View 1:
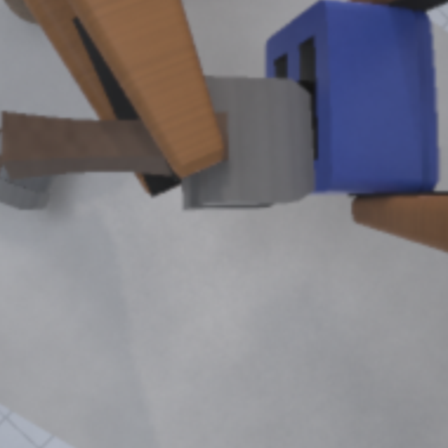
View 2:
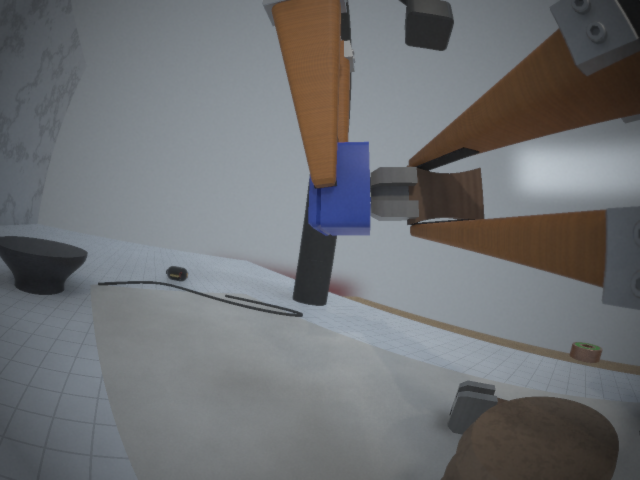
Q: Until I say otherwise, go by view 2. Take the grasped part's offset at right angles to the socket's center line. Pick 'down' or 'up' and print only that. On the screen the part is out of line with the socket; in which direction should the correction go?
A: up

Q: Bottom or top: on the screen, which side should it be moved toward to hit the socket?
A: top

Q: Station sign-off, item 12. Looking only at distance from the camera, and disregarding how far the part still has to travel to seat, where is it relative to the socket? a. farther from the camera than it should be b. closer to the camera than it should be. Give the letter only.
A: a

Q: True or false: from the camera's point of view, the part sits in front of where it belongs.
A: False

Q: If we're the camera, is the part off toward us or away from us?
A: away from us
